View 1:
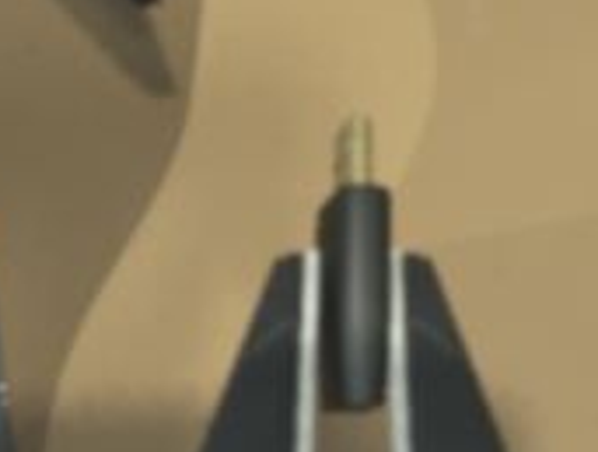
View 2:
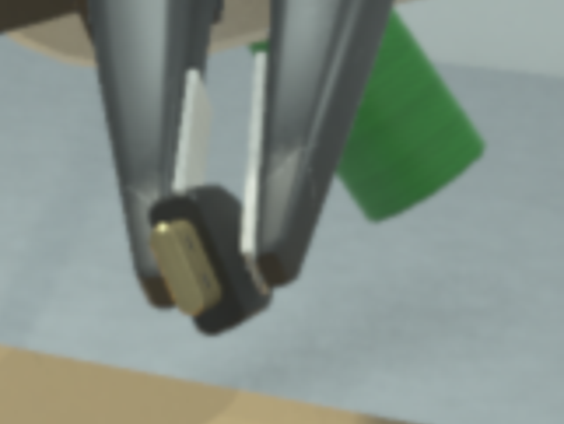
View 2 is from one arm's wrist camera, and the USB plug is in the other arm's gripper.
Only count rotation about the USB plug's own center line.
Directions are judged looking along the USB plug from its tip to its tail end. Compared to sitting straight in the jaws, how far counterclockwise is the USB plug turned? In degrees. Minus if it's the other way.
12
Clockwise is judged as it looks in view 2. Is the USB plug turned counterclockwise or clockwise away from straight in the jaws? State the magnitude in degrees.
12 deg counterclockwise
